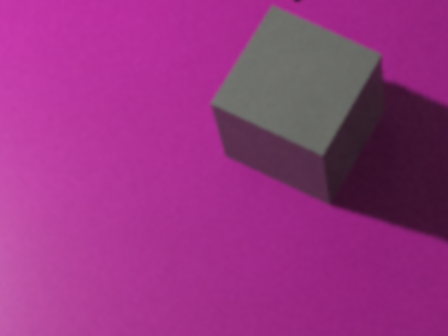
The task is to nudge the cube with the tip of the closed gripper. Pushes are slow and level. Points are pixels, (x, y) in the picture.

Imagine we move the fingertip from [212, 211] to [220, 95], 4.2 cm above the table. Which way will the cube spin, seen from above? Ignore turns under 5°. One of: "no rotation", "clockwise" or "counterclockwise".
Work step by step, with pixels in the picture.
In the picture, it goes mostly up.
The center of mass is at [301, 106]. Projected to the push's height, it's at [299, 96].
The push's line passes left of the center of mass.
Pushing up, left of the center of mass, turns it clockwise.
Answer: clockwise
